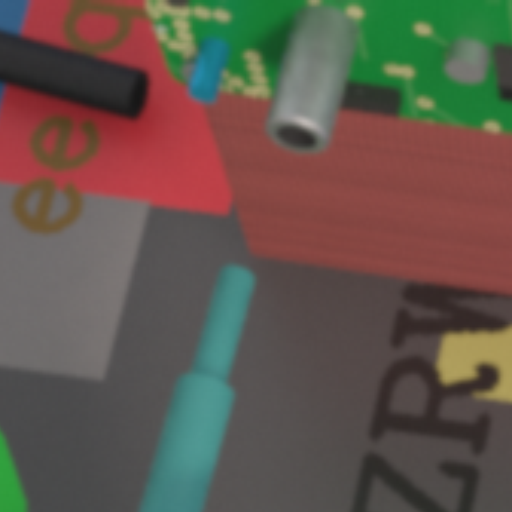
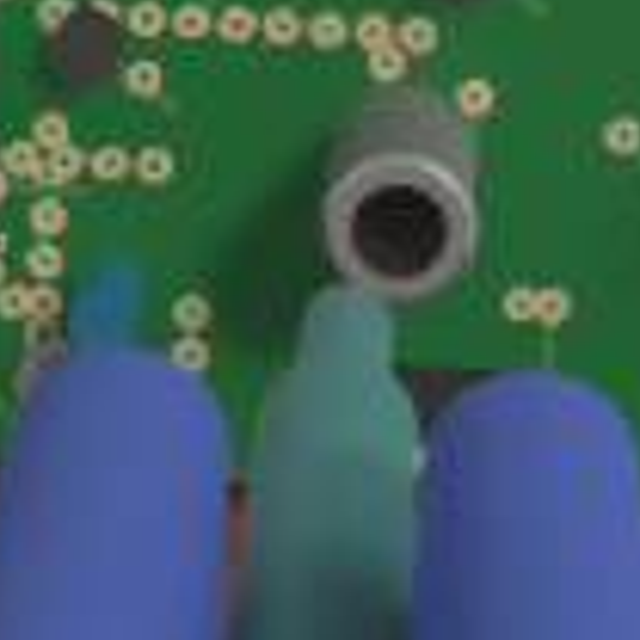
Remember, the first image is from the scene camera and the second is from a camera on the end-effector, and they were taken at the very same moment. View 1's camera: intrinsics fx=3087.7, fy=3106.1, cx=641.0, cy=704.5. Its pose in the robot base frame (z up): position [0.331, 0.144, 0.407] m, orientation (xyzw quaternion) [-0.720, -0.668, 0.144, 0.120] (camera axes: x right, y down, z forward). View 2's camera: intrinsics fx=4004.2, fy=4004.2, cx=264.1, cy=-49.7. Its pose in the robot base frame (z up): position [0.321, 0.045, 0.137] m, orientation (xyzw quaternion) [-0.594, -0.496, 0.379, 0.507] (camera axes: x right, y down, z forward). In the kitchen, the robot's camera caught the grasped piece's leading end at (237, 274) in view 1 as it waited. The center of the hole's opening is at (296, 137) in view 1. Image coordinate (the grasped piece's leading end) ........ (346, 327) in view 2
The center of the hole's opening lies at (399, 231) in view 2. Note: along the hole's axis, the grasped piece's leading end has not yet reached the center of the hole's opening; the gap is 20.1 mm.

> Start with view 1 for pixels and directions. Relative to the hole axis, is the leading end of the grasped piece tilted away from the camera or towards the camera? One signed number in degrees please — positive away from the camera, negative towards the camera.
0

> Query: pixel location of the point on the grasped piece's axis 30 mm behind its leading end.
(174, 497)

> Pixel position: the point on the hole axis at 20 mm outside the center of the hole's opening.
(258, 279)

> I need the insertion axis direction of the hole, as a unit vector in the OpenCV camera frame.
[0.19, -0.92, 0.35]

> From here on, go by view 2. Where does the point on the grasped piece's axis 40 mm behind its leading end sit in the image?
(319, 632)

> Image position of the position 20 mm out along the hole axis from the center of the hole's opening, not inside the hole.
(396, 342)

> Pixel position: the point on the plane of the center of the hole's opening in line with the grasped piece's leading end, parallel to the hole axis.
(353, 217)

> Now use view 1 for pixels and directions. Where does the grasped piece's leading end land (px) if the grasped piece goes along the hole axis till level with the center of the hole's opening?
(276, 131)
